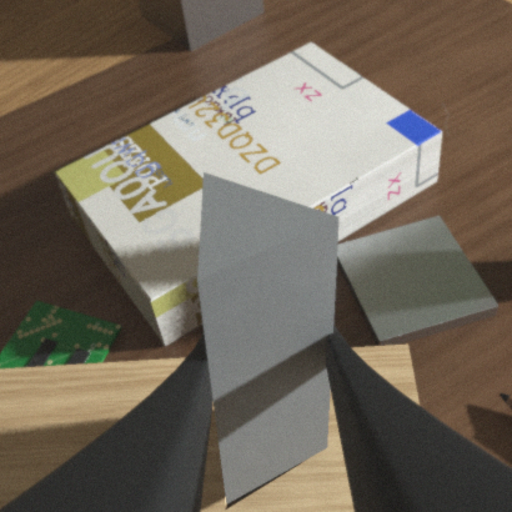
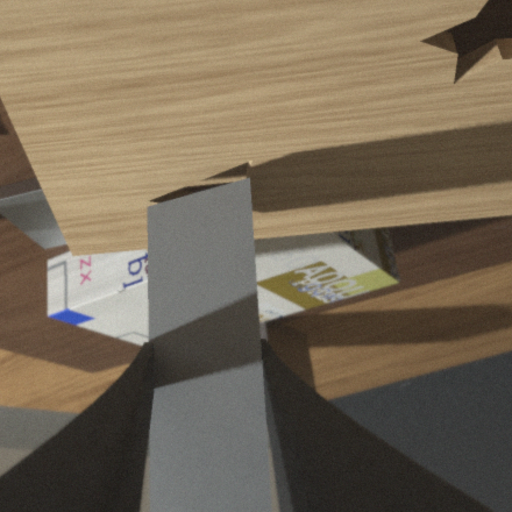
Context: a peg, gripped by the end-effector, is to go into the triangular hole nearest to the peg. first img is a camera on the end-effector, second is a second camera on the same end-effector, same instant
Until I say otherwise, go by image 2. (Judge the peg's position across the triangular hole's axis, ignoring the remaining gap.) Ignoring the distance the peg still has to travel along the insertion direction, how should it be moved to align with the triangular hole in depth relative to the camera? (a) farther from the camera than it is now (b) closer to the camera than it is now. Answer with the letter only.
a

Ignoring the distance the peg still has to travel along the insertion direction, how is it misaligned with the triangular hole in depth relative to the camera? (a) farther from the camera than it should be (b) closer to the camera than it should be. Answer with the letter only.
b

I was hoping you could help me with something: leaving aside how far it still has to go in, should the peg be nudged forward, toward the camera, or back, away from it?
back

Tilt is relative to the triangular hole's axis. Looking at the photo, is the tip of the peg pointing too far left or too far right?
It's pointing too far right.

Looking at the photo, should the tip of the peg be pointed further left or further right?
It should be pointed further left.

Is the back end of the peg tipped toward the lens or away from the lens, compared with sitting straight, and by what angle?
Away from the lens, 4°

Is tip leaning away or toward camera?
toward

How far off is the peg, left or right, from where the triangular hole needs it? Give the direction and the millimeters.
0.7 mm left
